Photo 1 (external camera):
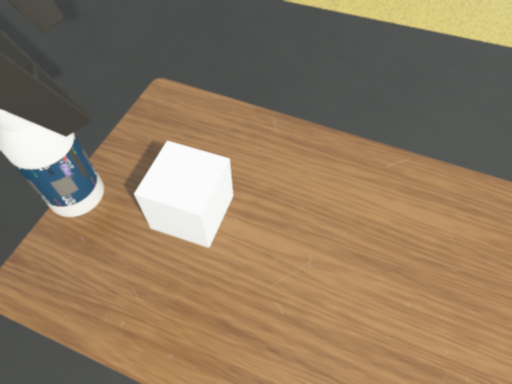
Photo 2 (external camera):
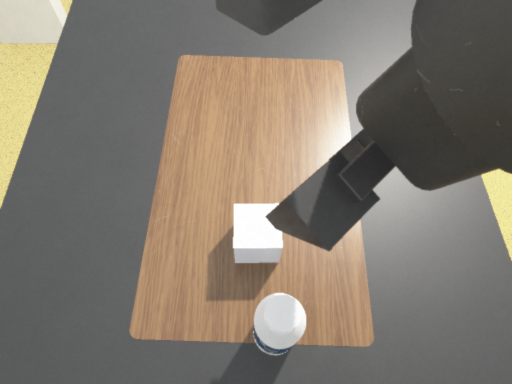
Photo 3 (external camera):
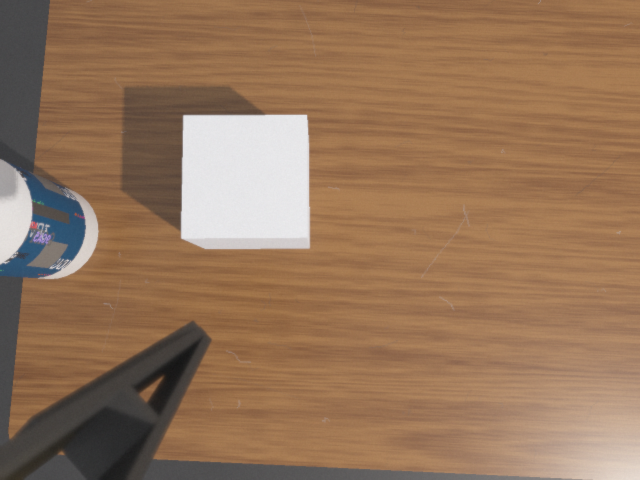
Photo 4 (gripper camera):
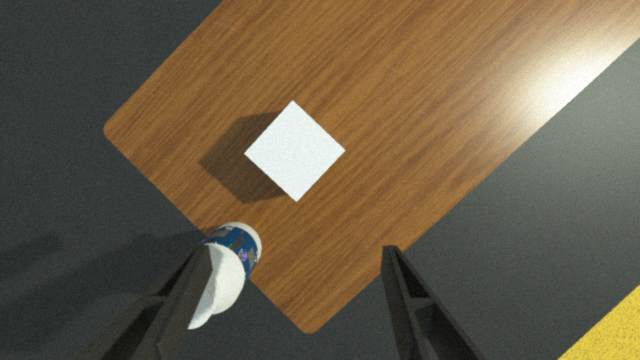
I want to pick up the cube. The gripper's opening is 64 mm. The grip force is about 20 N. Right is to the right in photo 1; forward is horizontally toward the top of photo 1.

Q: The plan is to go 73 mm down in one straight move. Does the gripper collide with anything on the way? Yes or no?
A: No
